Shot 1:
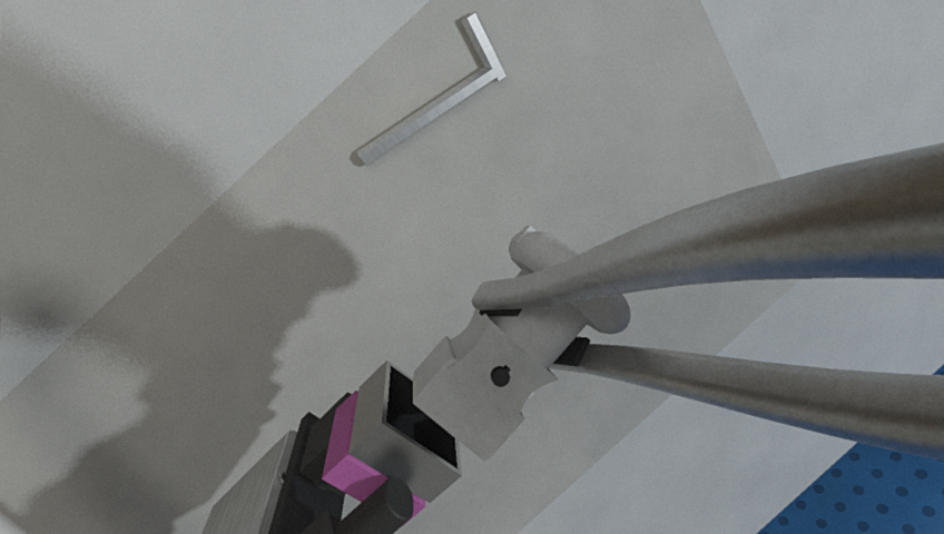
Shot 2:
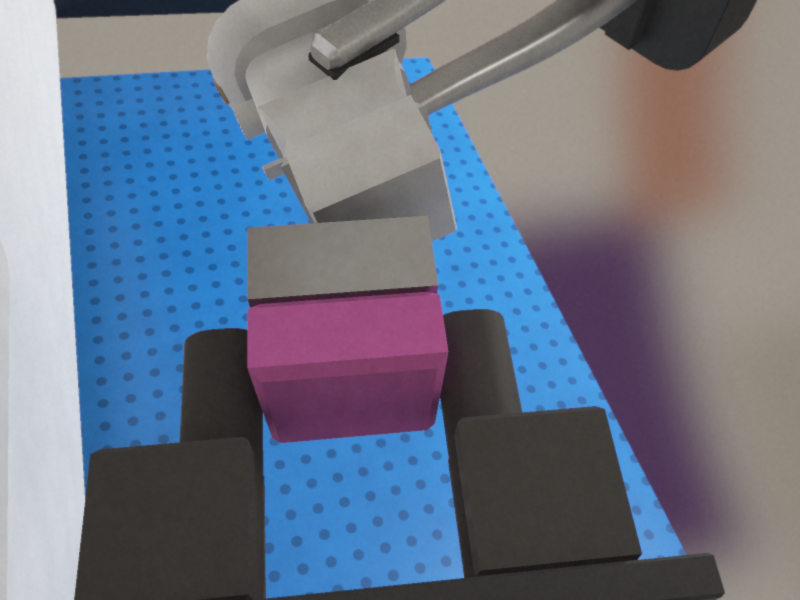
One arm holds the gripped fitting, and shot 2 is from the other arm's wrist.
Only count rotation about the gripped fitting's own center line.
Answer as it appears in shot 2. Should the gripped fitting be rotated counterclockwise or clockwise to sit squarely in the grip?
Clockwise

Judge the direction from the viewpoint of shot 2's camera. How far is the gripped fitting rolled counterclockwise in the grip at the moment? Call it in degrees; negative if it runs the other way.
12
